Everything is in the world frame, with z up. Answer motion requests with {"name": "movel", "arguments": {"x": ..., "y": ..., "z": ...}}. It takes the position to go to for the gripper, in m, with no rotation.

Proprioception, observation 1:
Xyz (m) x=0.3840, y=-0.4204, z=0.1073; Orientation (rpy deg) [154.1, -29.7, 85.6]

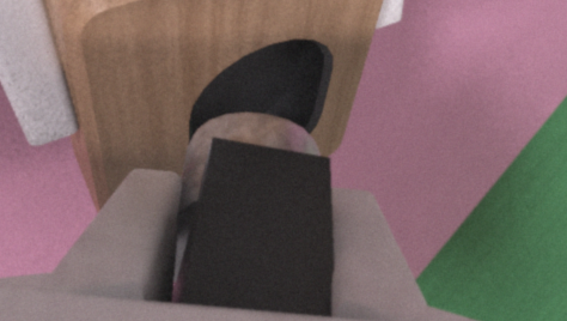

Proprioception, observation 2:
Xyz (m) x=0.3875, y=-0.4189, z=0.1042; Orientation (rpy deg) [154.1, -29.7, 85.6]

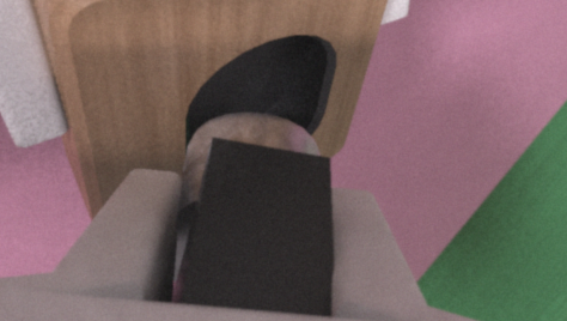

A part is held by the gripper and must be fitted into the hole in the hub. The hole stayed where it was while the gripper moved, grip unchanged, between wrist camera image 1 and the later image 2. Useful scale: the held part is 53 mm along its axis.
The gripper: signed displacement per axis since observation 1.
x=0.0035, y=0.0015, z=-0.0031

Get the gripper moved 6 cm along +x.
{"name": "movel", "arguments": {"x": 0.4475, "y": -0.4189, "z": 0.1042}}
